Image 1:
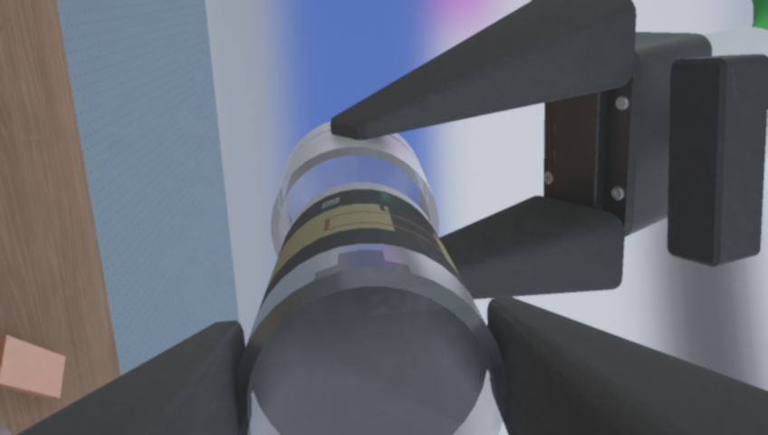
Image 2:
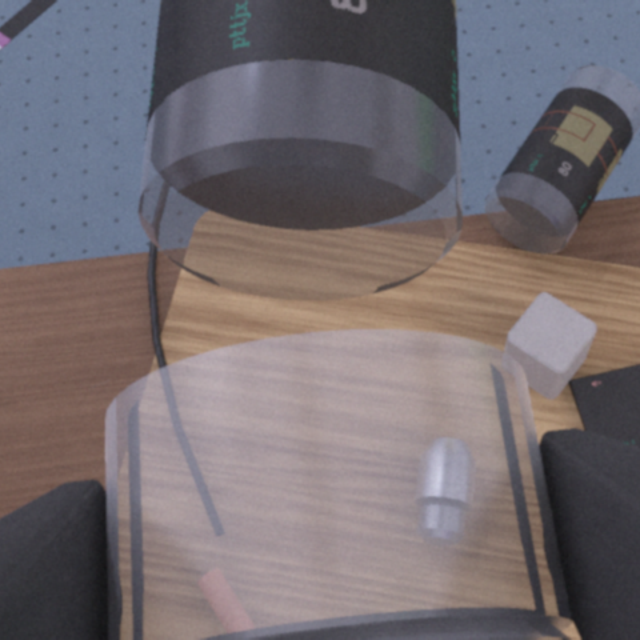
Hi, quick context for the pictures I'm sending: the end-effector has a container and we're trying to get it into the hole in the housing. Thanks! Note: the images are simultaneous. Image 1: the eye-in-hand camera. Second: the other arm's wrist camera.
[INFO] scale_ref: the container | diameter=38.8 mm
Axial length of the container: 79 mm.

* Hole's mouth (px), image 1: (355, 228)
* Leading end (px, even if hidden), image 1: (361, 257)
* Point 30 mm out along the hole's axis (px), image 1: (358, 271)
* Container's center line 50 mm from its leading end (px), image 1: (366, 330)
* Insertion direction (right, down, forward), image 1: [-0.06, -0.32, 0.94]
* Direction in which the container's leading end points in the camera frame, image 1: [-0.05, -0.20, 0.98]
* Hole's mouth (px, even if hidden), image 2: (318, 412)
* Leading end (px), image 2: (300, 241)
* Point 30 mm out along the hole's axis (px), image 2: (295, 182)
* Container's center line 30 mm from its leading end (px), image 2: (308, 38)
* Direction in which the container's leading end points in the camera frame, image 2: [-0.01, 0.92, -0.39]
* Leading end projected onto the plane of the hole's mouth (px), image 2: (317, 409)
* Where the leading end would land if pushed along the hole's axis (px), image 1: (358, 228)

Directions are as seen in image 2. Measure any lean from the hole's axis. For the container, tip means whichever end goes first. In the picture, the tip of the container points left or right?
left

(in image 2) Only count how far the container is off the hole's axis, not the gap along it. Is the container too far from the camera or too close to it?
Too close to the camera, by 1 mm.

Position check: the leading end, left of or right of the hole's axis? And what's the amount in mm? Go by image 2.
0 mm

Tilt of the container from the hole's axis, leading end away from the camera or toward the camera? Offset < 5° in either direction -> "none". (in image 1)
Away
